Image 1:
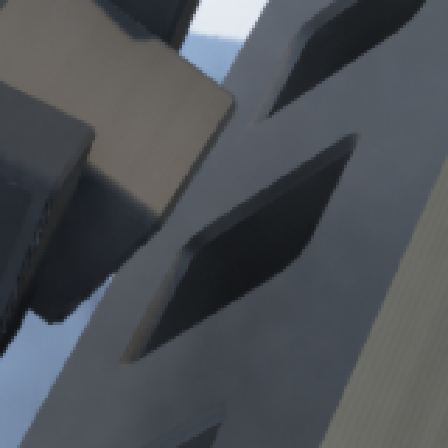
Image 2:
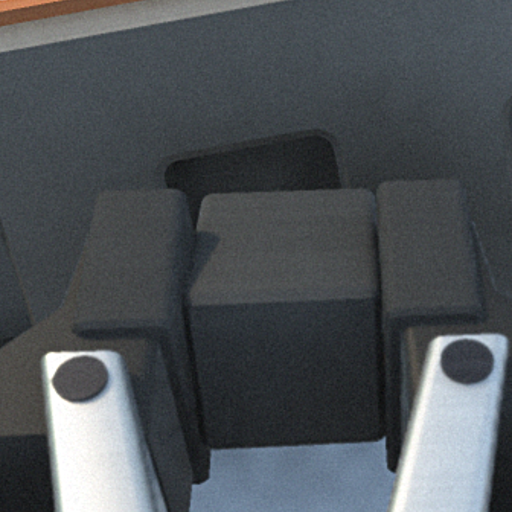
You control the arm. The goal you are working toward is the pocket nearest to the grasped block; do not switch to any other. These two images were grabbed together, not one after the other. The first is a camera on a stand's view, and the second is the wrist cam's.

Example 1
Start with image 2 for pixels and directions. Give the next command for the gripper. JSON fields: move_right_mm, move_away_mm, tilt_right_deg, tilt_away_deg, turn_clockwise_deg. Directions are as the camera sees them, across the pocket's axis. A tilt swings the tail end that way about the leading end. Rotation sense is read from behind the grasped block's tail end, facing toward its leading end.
{"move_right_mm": -4.1, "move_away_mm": 0.0, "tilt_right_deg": -4, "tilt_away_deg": -10, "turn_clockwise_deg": -9}
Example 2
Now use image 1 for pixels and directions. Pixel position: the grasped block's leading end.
(148, 216)
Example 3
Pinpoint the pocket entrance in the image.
(238, 249)
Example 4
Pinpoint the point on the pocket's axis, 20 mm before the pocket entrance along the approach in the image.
(76, 86)
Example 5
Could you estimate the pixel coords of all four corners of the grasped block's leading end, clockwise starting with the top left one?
(136, 206), (238, 106), (162, 227), (59, 325)
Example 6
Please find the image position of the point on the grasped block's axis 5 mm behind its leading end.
(101, 180)
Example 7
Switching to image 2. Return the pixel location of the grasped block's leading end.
(293, 262)
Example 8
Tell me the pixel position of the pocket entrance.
(263, 232)
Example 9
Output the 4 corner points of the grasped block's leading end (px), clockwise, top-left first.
(209, 197), (367, 191), (371, 322), (225, 328)
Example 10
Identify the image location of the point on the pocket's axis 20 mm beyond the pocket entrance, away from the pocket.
(248, 294)
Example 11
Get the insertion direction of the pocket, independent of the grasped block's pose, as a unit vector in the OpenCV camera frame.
[-0.05, -0.39, 0.92]
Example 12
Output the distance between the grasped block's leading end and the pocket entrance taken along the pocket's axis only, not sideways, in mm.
7.9 mm
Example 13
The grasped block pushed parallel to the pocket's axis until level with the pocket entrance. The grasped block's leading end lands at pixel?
(297, 239)
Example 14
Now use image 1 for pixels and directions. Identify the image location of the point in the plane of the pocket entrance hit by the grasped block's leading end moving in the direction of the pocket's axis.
(213, 281)
